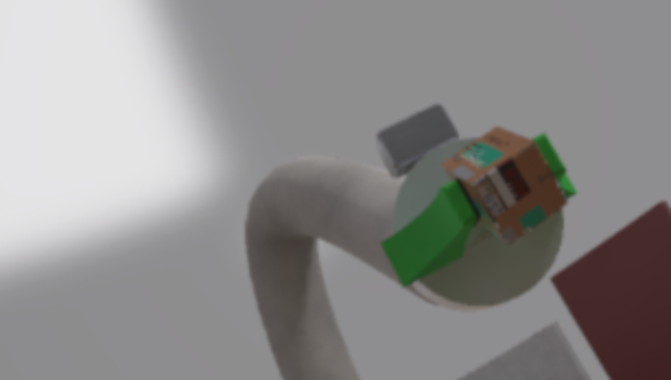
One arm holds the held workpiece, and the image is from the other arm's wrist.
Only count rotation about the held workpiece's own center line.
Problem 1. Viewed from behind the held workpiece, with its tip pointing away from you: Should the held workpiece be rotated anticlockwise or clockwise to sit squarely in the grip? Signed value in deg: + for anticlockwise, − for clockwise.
+7
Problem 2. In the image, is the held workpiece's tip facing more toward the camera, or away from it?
Toward
